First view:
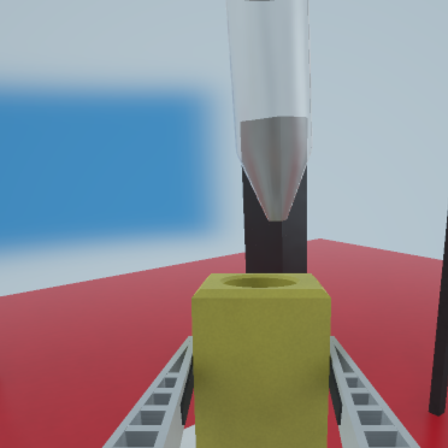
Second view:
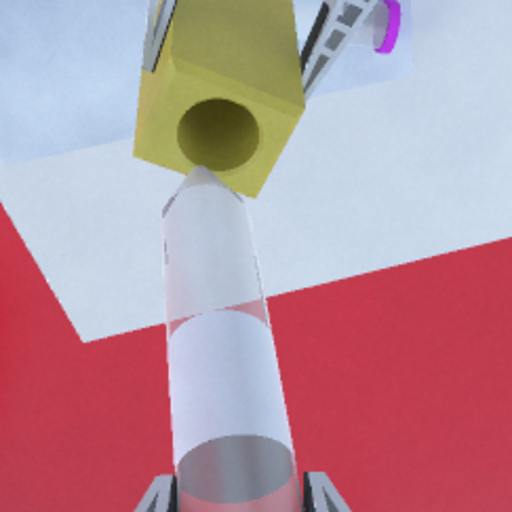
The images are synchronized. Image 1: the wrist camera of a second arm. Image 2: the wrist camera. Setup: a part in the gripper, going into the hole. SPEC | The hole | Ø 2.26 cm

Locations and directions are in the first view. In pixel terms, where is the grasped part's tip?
[277, 220]
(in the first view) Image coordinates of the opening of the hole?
[260, 280]
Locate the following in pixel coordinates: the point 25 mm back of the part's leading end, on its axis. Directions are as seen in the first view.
[273, 130]
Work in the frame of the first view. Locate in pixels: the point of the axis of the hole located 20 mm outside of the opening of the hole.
[259, 213]
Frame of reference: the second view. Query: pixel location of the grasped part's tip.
[199, 175]
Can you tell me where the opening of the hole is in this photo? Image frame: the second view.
[218, 138]
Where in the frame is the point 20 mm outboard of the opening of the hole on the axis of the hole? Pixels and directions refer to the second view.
[218, 186]
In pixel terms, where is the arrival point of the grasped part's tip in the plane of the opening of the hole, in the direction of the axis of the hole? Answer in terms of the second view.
[200, 132]
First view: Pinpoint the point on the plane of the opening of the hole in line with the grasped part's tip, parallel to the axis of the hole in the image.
[277, 280]
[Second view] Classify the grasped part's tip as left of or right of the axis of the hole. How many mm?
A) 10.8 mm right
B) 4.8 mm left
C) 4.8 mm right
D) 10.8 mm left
B
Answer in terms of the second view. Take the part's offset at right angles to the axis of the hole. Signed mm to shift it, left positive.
-4.8 mm
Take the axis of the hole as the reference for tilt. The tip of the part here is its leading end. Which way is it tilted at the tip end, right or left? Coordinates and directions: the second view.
left
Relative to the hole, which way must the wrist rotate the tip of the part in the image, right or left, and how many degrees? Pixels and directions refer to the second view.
Right, 5 degrees
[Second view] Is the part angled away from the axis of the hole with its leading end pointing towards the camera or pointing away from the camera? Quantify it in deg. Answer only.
3 degrees away
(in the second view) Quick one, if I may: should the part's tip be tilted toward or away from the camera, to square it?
Toward
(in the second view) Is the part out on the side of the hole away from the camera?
No
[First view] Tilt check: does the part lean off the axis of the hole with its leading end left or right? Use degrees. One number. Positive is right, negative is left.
3
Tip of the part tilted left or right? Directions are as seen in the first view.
Right
